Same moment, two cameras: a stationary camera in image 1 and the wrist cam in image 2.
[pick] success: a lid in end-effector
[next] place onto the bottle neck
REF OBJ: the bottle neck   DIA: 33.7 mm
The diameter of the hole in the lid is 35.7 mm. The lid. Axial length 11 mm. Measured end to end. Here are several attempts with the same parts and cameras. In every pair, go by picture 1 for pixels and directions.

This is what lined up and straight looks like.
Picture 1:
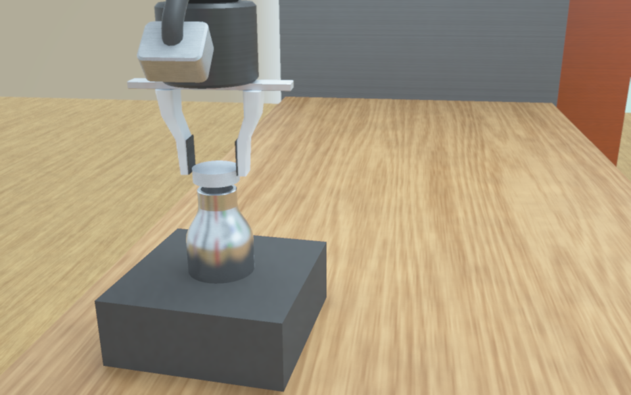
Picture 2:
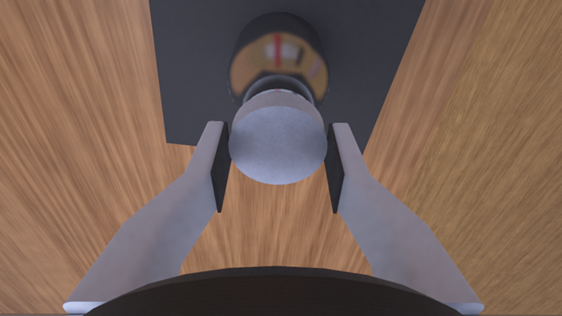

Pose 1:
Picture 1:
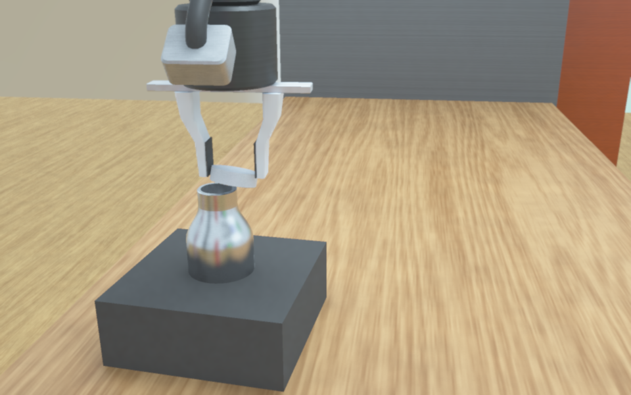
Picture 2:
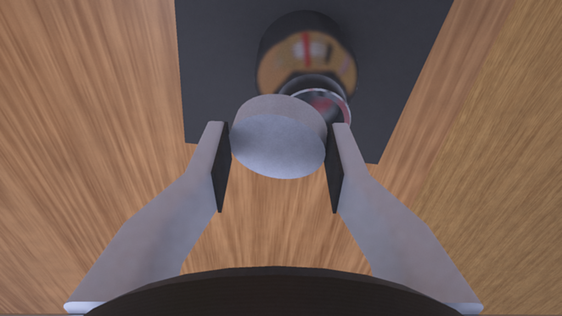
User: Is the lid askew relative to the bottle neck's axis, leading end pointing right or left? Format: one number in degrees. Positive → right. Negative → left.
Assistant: -12.0
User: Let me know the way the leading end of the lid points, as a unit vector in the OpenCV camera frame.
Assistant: [-0.18, 0.97, 0.14]

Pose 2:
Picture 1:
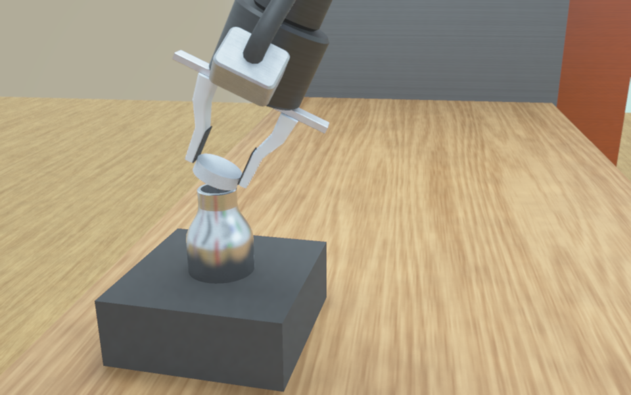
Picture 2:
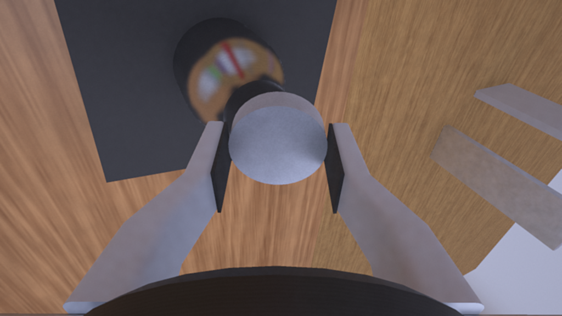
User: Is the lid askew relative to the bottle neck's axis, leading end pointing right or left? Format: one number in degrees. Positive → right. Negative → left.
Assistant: -24.3
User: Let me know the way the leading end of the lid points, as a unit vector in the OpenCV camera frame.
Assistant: [-0.42, 0.83, 0.35]
